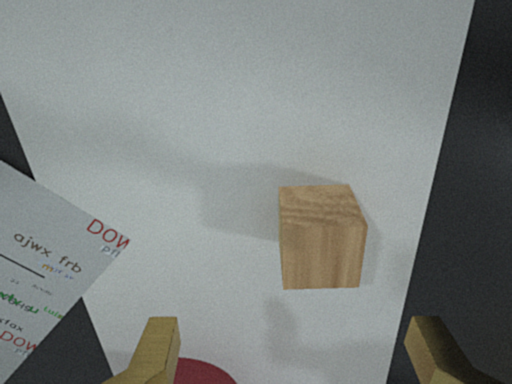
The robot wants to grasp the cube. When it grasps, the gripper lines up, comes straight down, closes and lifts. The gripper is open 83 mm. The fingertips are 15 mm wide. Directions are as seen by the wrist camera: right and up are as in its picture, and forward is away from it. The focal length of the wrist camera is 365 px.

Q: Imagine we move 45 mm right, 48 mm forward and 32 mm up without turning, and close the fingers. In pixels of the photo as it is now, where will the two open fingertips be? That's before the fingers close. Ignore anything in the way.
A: (290, 228) and (457, 228)

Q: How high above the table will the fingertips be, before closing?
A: 18 mm

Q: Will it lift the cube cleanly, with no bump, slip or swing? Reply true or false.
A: false
